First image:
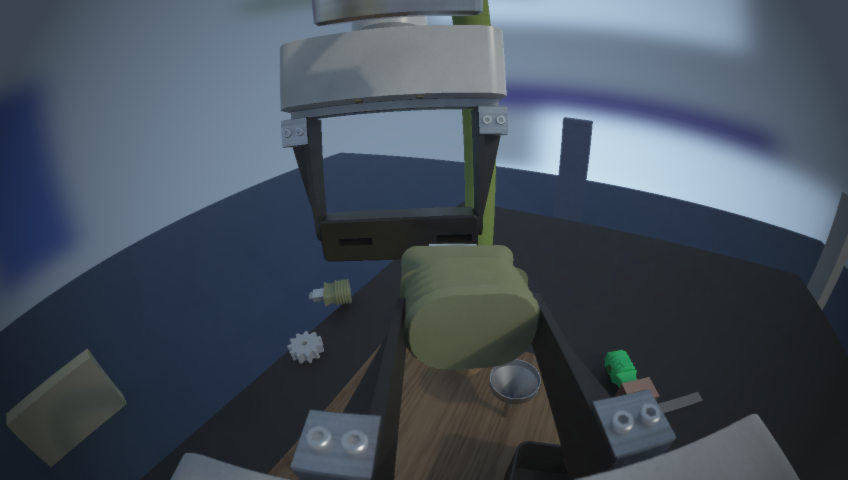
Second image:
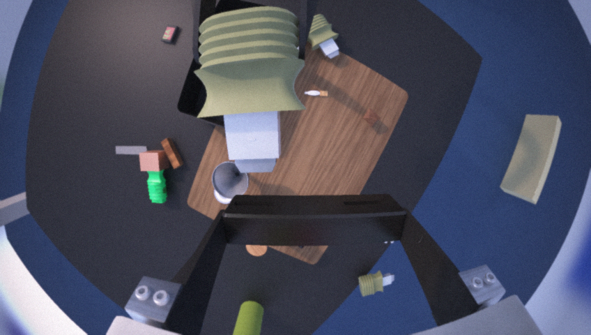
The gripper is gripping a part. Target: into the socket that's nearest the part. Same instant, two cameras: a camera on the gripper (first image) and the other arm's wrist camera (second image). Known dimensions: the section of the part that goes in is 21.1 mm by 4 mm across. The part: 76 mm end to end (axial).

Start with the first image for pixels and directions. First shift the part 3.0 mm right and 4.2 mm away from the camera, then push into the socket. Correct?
No. Tilt the part's rear end 2 degrees left, pivoting on its tip. Turn it 3 degrees counterclockwise, as seen from its rear end. Then make that move, and slide it straight in.
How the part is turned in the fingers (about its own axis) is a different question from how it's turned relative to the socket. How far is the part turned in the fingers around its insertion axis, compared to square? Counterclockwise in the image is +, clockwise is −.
-3°
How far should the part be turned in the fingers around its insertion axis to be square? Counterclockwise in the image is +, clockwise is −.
3°
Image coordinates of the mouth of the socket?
[454, 238]
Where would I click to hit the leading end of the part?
[450, 246]
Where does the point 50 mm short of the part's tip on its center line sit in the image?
[464, 294]
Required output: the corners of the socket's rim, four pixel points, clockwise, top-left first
[436, 235], [471, 234], [471, 241], [436, 242]
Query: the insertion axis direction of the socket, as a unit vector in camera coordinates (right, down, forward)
[0.00, -0.39, 0.92]
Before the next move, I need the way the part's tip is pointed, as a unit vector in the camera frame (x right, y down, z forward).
[-0.04, -0.38, 0.92]
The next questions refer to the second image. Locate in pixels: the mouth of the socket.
[253, 203]
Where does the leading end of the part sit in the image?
[256, 171]
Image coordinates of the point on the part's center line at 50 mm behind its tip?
[250, 72]
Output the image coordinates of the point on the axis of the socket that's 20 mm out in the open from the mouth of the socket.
[251, 169]
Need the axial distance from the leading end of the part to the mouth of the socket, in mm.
19.8 mm
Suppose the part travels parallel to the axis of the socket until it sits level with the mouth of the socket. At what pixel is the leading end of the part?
[258, 206]
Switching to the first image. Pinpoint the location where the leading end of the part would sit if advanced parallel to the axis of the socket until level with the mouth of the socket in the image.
[448, 233]
